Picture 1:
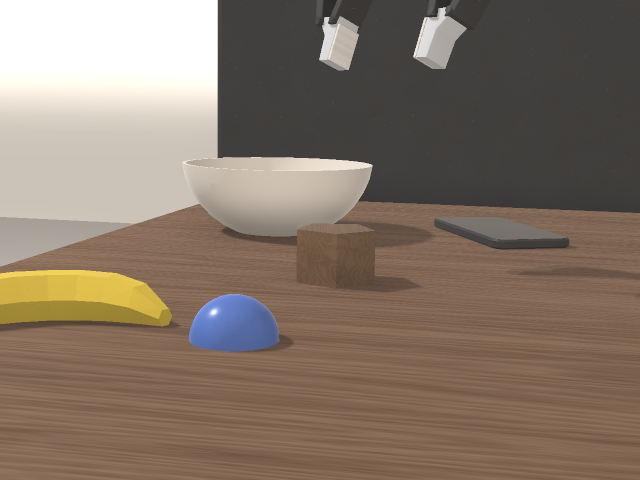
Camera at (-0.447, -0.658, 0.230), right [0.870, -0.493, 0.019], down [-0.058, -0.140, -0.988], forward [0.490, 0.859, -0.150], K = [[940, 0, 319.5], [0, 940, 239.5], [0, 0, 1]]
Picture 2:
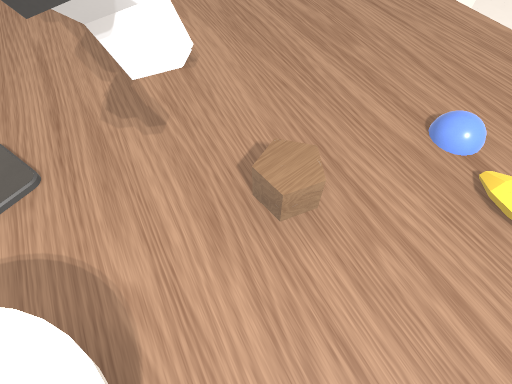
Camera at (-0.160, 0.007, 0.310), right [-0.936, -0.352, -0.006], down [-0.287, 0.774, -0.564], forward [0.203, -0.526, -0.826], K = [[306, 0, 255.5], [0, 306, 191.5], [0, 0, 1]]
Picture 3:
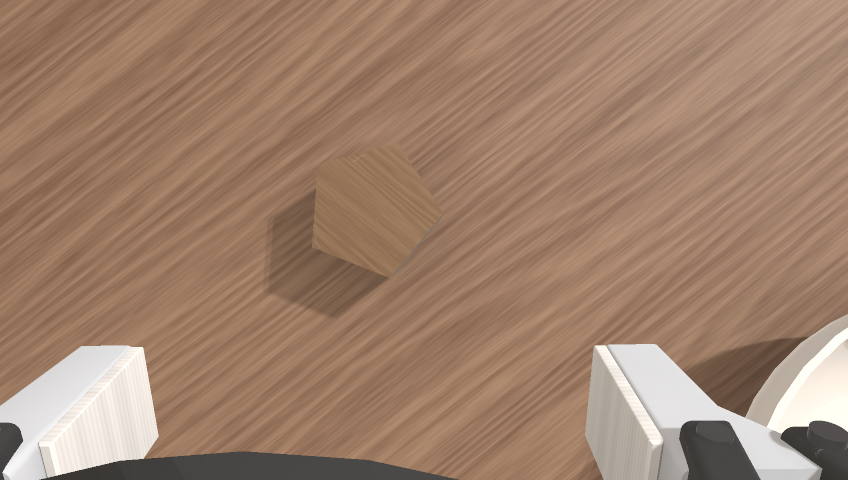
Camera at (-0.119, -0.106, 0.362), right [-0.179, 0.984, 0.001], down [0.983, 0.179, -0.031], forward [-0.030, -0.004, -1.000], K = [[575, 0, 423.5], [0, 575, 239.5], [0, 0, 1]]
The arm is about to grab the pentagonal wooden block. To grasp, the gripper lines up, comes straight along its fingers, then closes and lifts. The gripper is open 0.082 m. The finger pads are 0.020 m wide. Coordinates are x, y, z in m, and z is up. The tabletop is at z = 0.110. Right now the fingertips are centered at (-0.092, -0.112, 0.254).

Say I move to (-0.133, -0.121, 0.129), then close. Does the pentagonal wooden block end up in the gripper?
Yes

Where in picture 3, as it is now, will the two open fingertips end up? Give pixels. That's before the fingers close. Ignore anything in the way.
(293, 217) and (495, 216)
